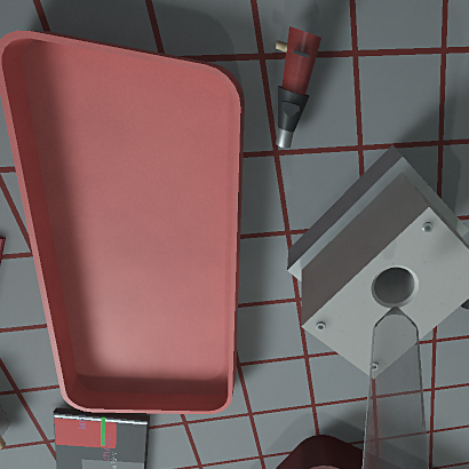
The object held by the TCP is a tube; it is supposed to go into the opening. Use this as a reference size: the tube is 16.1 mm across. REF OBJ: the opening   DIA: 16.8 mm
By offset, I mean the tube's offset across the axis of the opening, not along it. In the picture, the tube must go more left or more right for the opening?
More right
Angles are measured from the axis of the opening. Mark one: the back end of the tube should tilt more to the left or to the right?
right
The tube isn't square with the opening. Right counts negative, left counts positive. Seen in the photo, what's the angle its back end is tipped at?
10.3°
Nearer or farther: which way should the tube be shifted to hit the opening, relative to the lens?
Nearer
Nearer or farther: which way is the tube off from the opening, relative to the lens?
Farther
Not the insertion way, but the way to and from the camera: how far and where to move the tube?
1.4 mm closer to the camera
